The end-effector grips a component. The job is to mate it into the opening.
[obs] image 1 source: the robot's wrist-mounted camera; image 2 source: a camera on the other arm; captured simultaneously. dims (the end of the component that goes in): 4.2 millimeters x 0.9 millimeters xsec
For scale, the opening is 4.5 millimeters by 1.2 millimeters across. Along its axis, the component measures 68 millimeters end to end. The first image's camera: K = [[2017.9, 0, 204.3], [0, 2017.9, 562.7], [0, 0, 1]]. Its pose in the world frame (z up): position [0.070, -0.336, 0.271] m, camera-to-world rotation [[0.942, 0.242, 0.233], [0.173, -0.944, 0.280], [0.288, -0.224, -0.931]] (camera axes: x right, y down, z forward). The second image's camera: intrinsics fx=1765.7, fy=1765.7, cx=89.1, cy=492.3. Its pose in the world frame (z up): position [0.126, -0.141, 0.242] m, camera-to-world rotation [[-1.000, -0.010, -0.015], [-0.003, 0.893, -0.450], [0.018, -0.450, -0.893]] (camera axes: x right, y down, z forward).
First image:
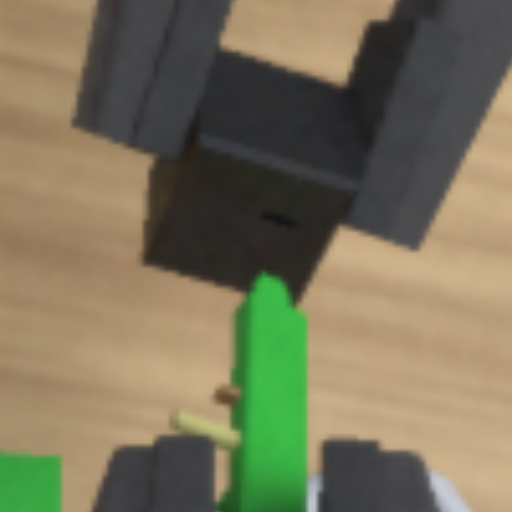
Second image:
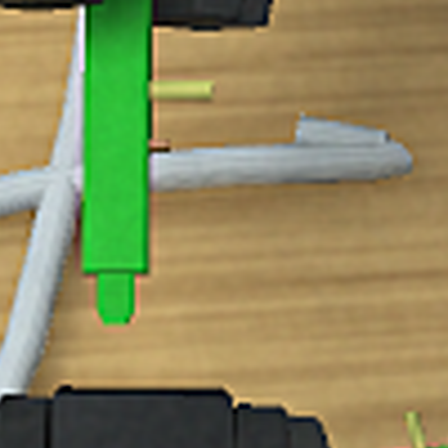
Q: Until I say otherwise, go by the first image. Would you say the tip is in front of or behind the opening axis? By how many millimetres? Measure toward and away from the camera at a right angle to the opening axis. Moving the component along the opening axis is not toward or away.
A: Behind, 1.9 mm
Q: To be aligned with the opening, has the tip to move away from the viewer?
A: No
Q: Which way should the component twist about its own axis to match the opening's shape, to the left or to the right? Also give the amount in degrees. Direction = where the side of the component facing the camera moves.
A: Hard to tell from this view: somewhere between 35° left and 6° right. I'd look again from closer, or from another side.
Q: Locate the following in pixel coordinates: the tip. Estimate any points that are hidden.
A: x=271, y=279
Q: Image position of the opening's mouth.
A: x=278, y=220
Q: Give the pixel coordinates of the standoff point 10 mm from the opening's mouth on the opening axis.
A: x=277, y=281
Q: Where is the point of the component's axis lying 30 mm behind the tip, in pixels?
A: x=266, y=484
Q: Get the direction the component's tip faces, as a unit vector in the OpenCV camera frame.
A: [0.04, -0.76, 0.65]
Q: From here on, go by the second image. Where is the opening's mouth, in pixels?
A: x=115, y=392
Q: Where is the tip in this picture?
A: x=115, y=325
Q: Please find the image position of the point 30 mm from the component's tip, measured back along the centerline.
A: x=118, y=55
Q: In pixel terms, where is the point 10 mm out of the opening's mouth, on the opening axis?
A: x=116, y=301
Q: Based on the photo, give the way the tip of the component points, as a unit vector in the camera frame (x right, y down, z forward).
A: [-0.01, 1.00, -0.03]
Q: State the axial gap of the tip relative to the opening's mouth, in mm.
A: 7.6 mm
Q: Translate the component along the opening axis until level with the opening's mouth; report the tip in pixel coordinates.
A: x=115, y=394
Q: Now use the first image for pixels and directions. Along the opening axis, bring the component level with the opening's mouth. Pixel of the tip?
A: x=272, y=233
